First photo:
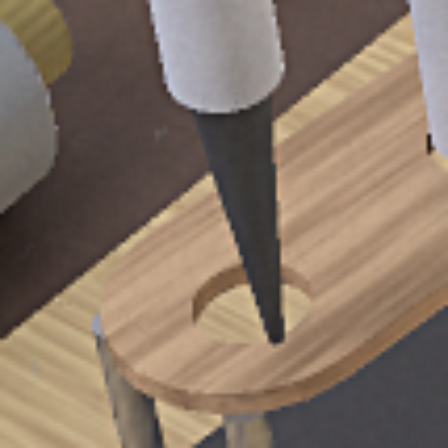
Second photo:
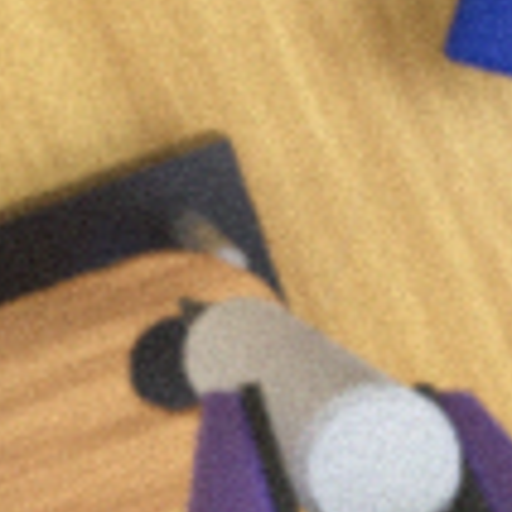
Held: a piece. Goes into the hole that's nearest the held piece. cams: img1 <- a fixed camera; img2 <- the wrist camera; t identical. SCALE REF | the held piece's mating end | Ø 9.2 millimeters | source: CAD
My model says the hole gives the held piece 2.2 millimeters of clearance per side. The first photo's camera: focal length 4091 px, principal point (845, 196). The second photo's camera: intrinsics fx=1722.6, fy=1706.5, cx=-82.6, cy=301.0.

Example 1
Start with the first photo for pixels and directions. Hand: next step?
Tilt the piece's rear end 4° away from the camera, pivoting on its tip. Shift the piece 1.9 mm left and 8.4 mm away from the camera. Then guide it straight in.
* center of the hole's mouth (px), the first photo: (251, 302)
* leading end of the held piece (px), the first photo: (276, 338)
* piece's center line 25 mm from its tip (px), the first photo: (245, 179)
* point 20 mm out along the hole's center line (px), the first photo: (224, 169)
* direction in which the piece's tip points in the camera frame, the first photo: [0.03, 0.71, 0.70]
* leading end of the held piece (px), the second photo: (184, 303)
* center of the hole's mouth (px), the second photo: (179, 366)
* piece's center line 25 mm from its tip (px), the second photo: (218, 332)
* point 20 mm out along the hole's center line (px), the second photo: (203, 405)
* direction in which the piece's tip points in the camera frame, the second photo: [0.00, -0.13, 0.99]
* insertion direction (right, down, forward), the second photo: [0.01, -0.19, 0.98]
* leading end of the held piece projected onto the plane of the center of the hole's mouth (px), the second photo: (182, 301)
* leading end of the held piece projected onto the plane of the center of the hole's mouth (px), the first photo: (278, 347)
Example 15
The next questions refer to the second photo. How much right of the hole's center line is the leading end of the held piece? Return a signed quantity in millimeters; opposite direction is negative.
0.1
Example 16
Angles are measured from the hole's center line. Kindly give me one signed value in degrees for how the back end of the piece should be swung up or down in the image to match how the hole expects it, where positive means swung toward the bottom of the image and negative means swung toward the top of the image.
+4°
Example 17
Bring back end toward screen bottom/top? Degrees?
Toward screen bottom, 4°
